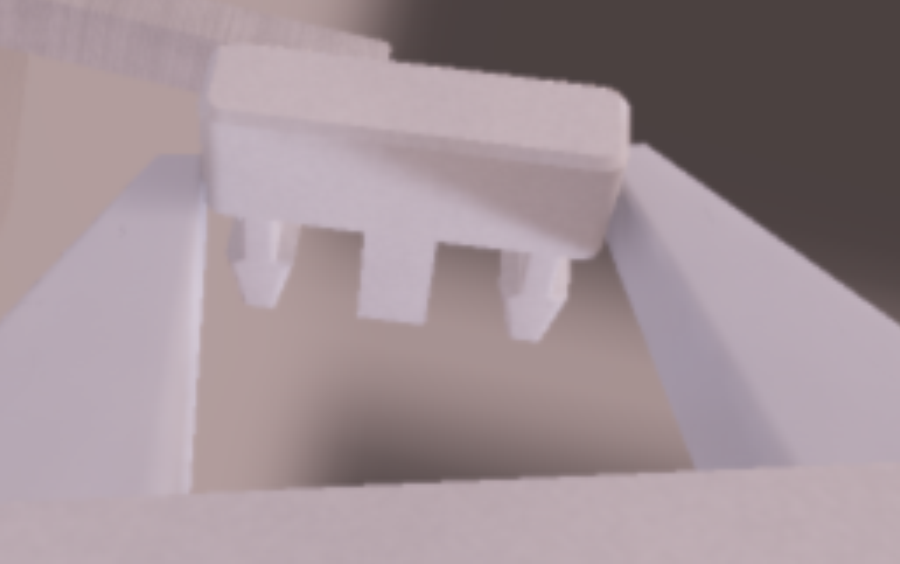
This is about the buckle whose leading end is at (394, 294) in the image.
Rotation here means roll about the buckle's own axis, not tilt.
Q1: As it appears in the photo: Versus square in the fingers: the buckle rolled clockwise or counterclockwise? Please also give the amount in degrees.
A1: clockwise, 10.2 degrees
